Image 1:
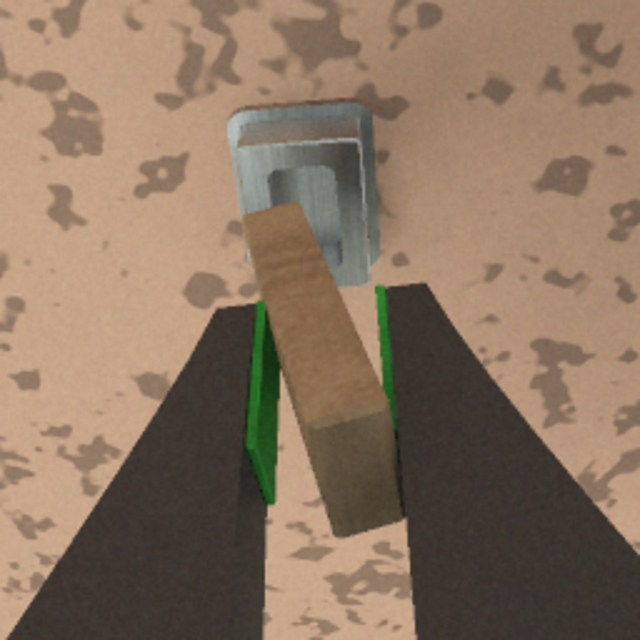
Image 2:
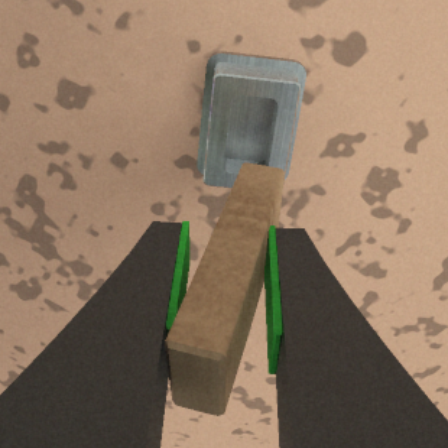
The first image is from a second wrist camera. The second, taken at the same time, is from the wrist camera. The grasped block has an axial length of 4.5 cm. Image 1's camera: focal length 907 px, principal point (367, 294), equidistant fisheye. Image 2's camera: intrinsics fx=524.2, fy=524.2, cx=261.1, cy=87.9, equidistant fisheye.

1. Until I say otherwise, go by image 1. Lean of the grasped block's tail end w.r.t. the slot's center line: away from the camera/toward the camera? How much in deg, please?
Toward, 8 degrees
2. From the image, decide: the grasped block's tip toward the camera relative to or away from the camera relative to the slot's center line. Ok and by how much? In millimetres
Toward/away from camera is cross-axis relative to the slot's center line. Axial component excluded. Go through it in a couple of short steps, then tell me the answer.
Image 1: tip at (281, 260), slot at (306, 220)
Image 2: tip at (261, 199), slot at (249, 137)
Let g be the gap along the axis, d the offset away from image 1's camera, and s the offset to the right in image 1
s ≈ -3.5 mm
In image 1 it looks 5.6 mm out along the axis: 0.58 g + 0.82 d + 0.02 s = 5.6
In image 2 it looks 12.6 mm out along the axis: 0.46 g - 0.85 d - 0.25 s = 12.6
Solving: g = 16.6 mm, d = -4.8 mm
So: Toward, 4.8 mm
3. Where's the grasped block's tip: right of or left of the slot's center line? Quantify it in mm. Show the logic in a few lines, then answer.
Tip at (281, 260), slot at (306, 220)
Gap along the axis ≈ 16.6 mm
Pushed straight in, it lands at (285, 194)
Its miss has a component of 22.1 px left
Scale that way ≈ 6.38 px/mm
Offset = 22.1 / 6.38 = 3.5 mm
So: Left, 3.5 mm
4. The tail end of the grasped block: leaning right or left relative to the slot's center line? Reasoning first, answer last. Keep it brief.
Tip at (281, 260)
30 mm back along its center line: (329, 391)
If it were straight, that would be at (272, 419)
The difference has a component of 55.3 px right
At about 8.71 px/mm, that's 55.3 / 8.71 = 6.3 mm
Its tail end leans asin(6.3 / 30) = 12° that way, so its tip points left
So: Right
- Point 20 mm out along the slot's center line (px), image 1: (304, 303)
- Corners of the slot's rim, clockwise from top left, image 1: (266, 170), (334, 165), (343, 268), (281, 272)
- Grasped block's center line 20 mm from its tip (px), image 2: (237, 268)
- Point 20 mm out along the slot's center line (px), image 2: (251, 185)
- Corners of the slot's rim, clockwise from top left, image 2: (231, 94), (279, 99), (266, 177), (222, 172)
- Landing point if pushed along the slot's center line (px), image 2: (259, 158)
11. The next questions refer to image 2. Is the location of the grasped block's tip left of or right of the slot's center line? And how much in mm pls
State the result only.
Right, 1.9 mm
